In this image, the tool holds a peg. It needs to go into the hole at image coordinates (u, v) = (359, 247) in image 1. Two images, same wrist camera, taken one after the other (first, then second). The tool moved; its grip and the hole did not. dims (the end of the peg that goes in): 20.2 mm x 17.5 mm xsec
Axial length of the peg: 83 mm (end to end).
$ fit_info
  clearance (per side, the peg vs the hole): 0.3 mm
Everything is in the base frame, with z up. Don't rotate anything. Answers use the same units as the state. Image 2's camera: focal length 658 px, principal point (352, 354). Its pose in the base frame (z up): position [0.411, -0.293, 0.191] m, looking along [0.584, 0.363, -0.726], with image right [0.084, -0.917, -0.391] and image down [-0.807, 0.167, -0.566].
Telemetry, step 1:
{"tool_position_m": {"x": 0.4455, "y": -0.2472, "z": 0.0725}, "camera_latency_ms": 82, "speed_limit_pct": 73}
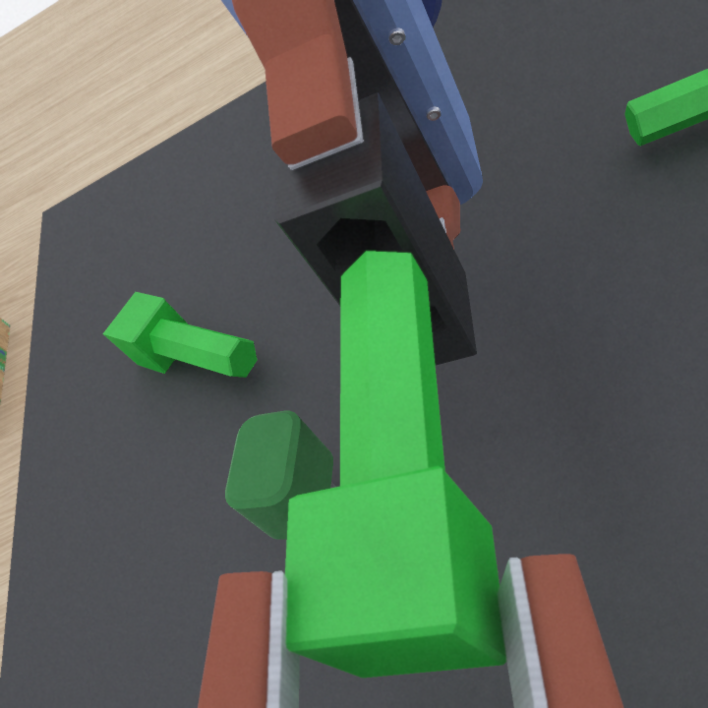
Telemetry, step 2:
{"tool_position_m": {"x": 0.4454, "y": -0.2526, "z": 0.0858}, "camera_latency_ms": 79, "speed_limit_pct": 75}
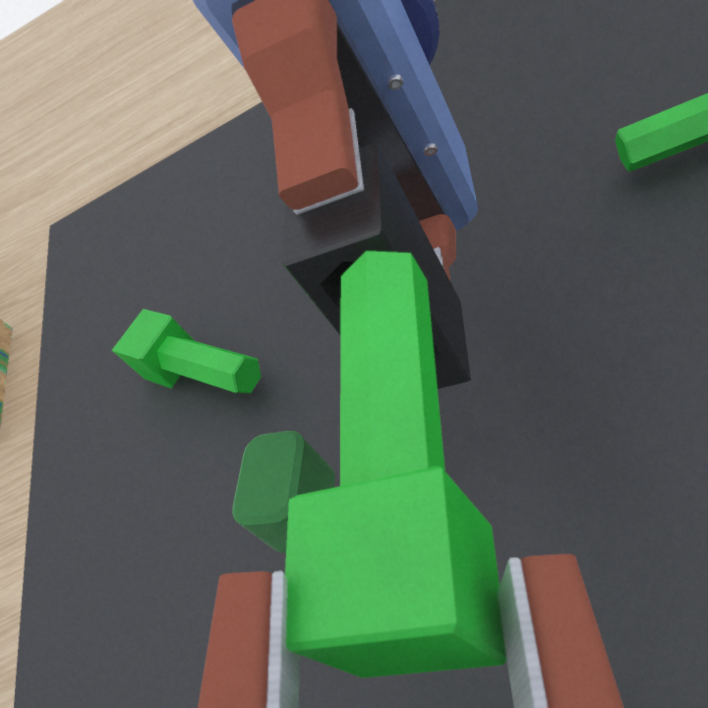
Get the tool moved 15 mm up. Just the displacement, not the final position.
{"x": 0.0000, "y": 0.0000, "z": 0.0150}

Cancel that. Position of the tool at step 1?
{"x": 0.4455, "y": -0.2472, "z": 0.0725}

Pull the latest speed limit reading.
75%
